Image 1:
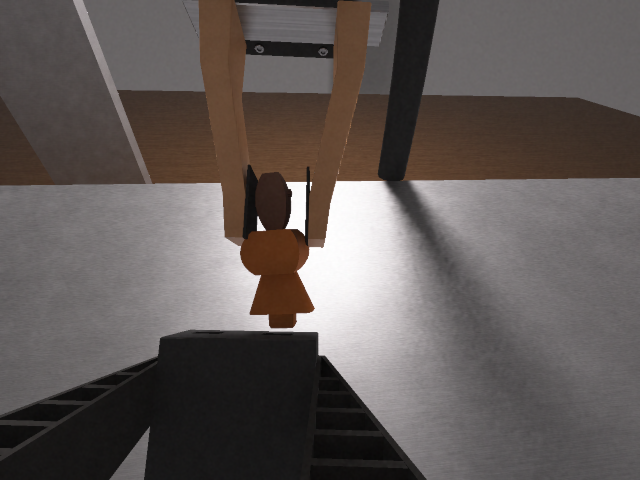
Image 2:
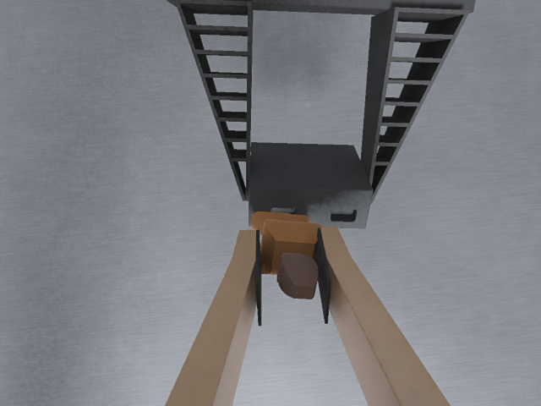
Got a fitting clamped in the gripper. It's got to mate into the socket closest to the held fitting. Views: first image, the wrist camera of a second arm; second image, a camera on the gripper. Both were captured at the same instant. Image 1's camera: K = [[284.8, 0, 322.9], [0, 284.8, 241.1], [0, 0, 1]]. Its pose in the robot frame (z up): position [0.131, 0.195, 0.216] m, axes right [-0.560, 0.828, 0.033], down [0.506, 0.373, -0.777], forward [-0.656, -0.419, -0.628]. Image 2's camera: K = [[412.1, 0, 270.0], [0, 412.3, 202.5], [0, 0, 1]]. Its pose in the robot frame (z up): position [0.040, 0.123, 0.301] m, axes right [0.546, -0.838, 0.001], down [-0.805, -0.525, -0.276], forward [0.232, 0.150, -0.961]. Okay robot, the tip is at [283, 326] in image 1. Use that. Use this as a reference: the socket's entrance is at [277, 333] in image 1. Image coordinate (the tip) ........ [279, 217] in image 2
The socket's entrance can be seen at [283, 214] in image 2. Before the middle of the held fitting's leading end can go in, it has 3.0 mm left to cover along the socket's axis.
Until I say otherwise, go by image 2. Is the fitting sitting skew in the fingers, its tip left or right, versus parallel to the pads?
left
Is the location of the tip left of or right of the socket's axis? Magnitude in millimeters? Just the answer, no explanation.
left, 2 mm
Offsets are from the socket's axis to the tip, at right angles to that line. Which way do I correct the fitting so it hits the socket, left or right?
right
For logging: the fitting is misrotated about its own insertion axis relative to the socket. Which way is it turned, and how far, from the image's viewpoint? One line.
clockwise 6.6 degrees
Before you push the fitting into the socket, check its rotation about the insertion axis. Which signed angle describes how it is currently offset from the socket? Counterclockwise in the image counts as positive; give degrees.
-6.6°
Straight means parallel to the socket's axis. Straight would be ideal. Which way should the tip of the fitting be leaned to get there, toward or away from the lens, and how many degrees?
Toward the lens, 11.5°
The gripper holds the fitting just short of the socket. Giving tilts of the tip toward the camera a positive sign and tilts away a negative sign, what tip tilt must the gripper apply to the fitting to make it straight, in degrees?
+11.5°
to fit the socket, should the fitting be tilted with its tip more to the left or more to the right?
right
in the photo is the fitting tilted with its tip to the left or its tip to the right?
left
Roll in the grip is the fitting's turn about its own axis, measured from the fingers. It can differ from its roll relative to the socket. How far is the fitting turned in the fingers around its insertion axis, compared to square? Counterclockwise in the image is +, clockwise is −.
-9.7°
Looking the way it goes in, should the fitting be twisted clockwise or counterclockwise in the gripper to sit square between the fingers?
It should be twisted counterclockwise in the gripper.
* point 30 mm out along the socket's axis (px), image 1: [281, 261]
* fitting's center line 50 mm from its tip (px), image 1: [273, 204]
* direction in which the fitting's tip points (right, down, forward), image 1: [0.07, 1.00, 0.03]
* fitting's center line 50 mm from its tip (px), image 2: [297, 273]
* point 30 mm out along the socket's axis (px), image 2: [286, 256]
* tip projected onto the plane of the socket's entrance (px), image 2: [278, 213]
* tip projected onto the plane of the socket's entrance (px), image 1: [283, 334]
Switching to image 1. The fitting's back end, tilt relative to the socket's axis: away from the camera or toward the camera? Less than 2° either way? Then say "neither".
toward
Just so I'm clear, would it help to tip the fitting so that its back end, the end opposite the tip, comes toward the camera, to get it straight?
No
